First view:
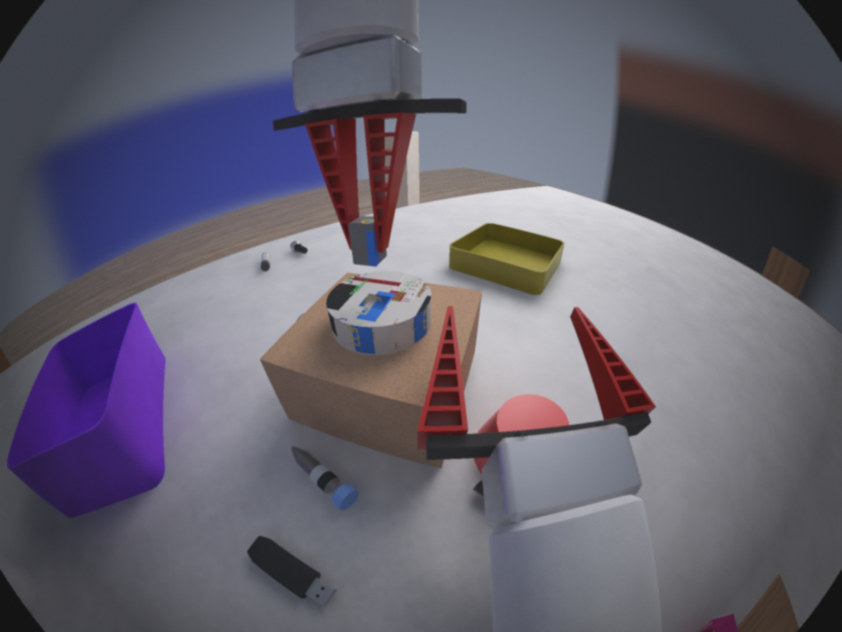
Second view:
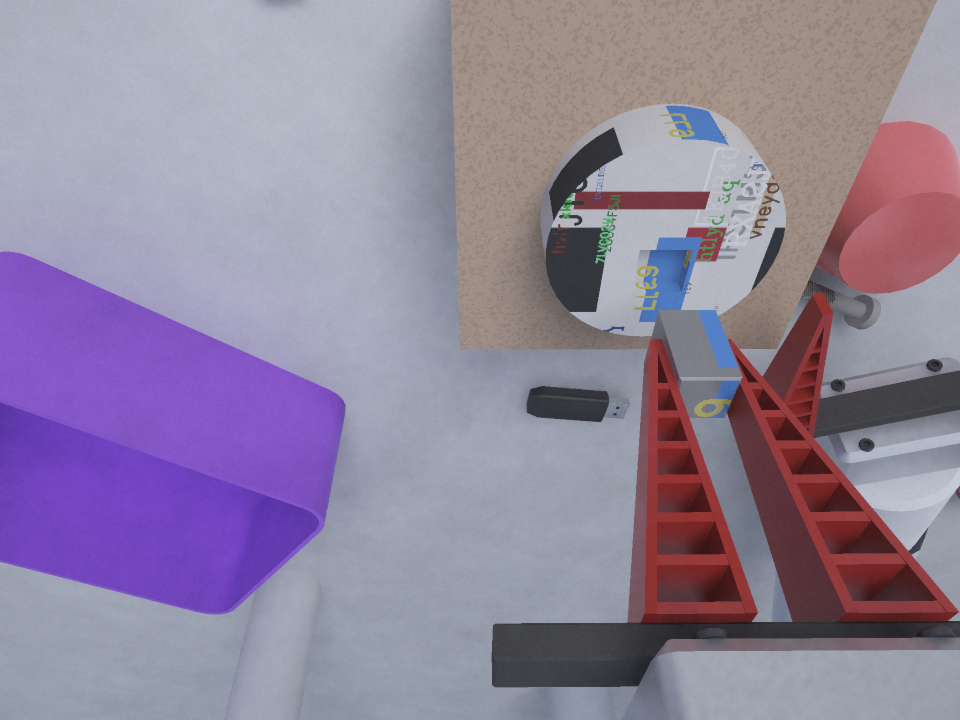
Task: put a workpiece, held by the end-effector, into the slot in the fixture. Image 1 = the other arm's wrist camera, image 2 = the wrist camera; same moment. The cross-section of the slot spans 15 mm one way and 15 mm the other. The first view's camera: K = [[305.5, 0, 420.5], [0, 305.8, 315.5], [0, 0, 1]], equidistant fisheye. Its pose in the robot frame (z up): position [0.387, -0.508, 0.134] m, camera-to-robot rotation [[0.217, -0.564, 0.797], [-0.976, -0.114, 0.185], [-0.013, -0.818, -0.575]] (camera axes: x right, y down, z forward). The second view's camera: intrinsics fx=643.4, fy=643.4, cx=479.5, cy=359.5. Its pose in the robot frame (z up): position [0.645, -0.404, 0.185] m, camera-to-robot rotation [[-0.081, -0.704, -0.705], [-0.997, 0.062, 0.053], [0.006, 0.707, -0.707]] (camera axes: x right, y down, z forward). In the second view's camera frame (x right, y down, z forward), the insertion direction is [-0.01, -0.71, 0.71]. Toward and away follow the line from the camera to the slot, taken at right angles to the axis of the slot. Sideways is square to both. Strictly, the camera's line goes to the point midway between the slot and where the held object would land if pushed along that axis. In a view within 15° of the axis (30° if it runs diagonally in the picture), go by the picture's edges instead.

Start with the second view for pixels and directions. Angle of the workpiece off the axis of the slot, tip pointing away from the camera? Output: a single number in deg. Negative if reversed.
0
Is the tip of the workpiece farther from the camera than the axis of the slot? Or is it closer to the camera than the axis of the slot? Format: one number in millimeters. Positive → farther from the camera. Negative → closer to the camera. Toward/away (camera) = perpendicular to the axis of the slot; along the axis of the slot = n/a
-1.4
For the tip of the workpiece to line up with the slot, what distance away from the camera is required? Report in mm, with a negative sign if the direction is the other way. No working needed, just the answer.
1.4
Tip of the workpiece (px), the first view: (370, 260)
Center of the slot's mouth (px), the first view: (374, 301)
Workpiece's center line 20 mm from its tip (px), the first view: (367, 226)
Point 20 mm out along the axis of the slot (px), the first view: (371, 271)
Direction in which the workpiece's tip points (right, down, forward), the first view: [0.01, 0.82, 0.58]
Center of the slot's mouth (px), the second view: (661, 271)
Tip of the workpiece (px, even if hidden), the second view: (680, 329)
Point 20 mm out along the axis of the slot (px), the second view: (676, 318)
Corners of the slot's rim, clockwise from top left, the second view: (639, 250), (693, 250), (681, 292), (630, 292)
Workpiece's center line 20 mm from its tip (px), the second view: (699, 387)
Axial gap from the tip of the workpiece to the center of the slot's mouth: 25.8 mm
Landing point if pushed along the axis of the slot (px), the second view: (659, 268)
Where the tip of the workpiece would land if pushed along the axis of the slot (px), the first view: (374, 300)
